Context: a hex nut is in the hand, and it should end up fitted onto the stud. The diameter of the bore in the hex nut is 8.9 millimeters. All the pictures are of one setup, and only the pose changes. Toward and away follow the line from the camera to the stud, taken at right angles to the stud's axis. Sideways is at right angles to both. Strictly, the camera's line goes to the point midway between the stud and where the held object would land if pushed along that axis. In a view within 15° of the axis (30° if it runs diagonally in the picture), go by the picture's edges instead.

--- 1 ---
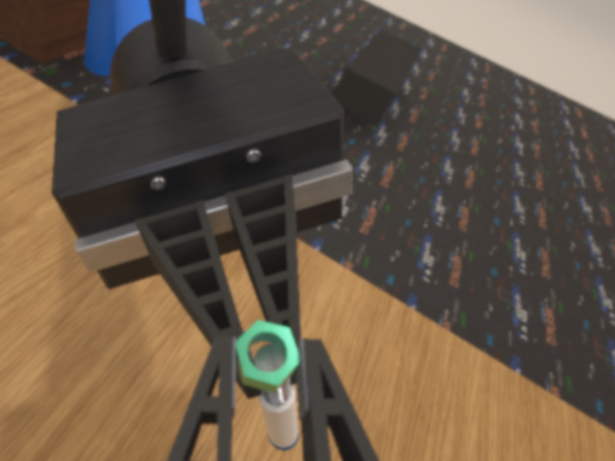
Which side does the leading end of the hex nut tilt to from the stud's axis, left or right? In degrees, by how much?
Left, 8°
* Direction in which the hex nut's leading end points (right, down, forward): [-0.01, 0.60, 0.80]

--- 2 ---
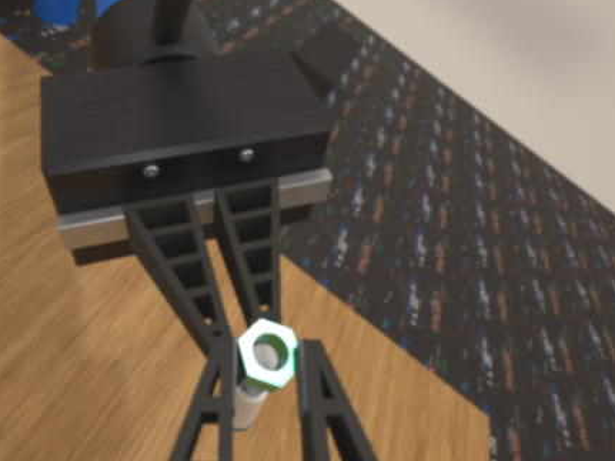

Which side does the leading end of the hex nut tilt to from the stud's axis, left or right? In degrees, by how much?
Left, 9°
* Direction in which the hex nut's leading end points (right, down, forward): [-0.22, 0.59, 0.78]

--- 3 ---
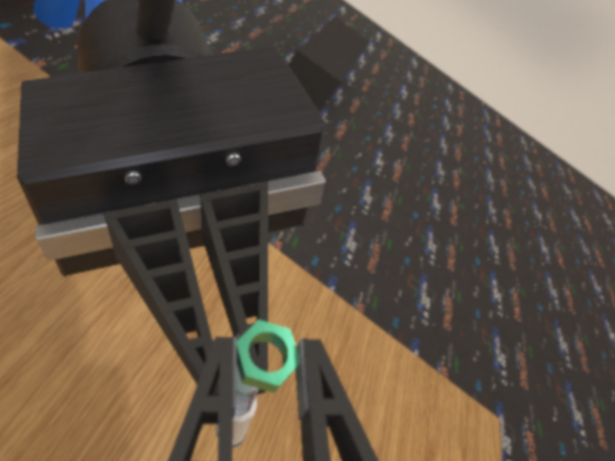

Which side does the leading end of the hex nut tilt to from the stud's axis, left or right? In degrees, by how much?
Left, 3°
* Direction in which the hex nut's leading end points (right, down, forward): [-0.08, 0.60, 0.80]

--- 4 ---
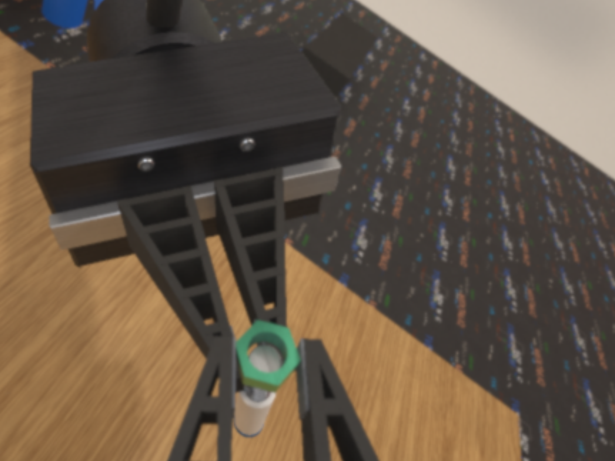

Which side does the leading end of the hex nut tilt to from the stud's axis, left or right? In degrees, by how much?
0°
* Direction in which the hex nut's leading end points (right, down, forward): [-0.01, 0.60, 0.80]

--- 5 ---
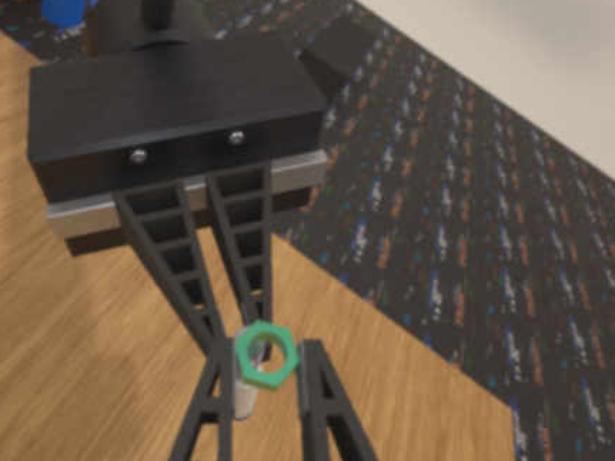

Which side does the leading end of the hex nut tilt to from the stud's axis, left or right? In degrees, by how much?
Right, 1°
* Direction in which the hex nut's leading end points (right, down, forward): [0.01, 0.58, 0.82]

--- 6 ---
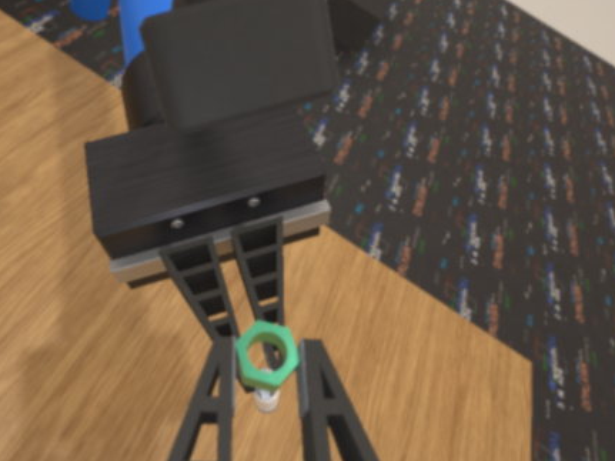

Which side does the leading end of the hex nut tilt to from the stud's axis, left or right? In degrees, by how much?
Left, 5°
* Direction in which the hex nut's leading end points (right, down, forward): [-0.01, 0.60, 0.80]

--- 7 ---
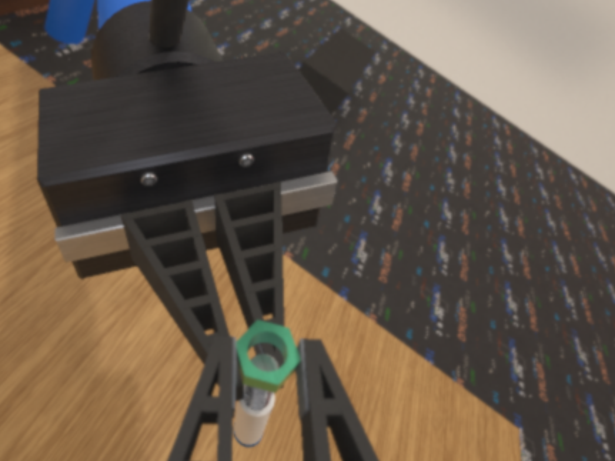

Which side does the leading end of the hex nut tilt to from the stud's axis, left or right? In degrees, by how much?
0°
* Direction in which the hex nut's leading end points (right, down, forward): [-0.01, 0.62, 0.78]
